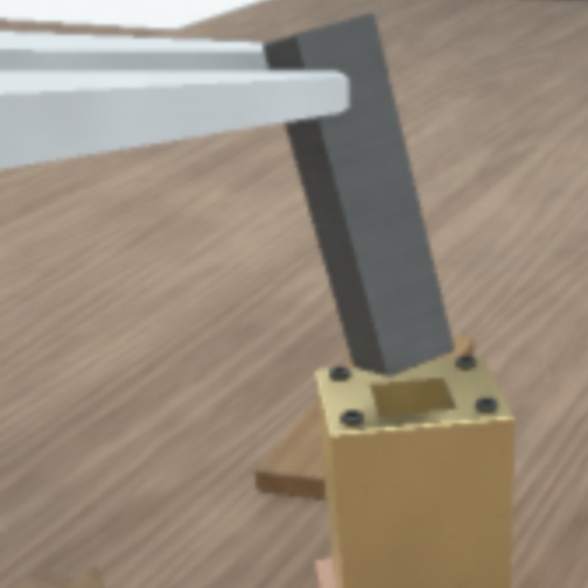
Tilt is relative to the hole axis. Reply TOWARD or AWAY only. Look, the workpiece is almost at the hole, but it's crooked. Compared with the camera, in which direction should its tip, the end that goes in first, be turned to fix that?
AWAY
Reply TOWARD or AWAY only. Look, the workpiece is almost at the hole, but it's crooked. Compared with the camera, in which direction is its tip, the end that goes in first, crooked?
TOWARD
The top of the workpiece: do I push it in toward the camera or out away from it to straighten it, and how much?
In toward the camera, 9 degrees
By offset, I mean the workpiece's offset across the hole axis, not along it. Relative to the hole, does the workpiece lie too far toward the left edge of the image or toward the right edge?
It lies too far toward the left edge.
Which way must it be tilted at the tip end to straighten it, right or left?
left
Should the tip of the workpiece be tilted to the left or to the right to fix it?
The tip should be tilted to the left.
